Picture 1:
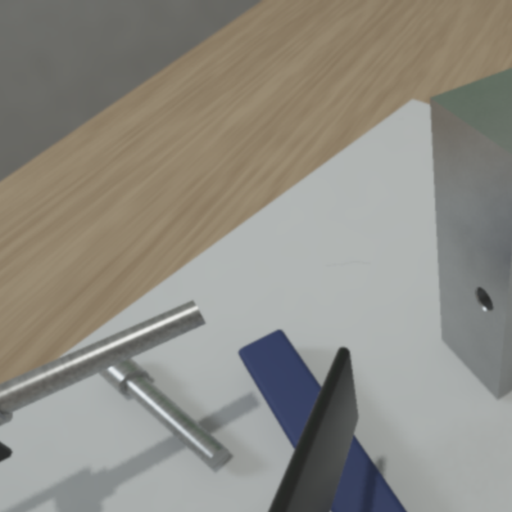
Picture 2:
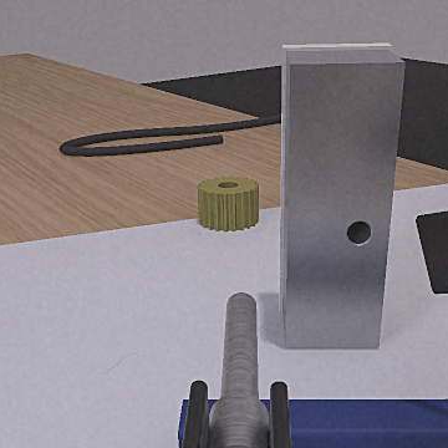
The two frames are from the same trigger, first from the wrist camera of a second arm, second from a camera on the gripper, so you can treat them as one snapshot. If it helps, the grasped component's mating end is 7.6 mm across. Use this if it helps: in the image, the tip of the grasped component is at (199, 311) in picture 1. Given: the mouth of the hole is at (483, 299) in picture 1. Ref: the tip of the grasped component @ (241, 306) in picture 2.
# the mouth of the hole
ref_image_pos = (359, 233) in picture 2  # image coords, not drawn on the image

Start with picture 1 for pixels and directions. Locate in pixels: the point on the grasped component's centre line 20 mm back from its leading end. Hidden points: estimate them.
(125, 344)

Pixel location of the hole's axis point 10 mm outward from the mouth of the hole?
(458, 314)

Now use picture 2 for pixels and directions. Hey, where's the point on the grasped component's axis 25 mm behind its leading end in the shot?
(240, 354)

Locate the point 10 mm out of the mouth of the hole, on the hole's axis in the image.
(363, 244)

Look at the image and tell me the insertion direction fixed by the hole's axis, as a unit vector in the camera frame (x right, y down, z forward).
[0.03, -0.48, 0.88]

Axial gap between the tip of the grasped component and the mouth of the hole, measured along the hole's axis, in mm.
72.9 mm

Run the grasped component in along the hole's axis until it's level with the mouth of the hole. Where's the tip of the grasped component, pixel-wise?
(245, 210)

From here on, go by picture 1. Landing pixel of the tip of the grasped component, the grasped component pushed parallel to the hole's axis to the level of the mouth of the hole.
(411, 213)

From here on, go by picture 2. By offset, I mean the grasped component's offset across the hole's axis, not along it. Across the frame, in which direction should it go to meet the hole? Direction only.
right

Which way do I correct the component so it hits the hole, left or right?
right

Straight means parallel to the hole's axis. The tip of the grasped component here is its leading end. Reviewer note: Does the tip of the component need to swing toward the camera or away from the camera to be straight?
The tip needs to swing 1.6° toward the camera.

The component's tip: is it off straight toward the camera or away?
Away, by 1.6°.

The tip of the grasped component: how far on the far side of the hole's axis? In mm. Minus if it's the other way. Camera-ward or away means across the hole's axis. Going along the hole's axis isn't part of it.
-16.0

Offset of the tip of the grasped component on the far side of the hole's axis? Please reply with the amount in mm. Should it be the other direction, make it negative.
-16.0

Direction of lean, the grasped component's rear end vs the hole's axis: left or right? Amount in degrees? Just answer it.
0.8° right

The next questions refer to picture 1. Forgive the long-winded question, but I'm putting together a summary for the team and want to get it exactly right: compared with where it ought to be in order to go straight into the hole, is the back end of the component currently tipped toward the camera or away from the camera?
Toward

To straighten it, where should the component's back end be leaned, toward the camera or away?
It should be leaned away from the camera.
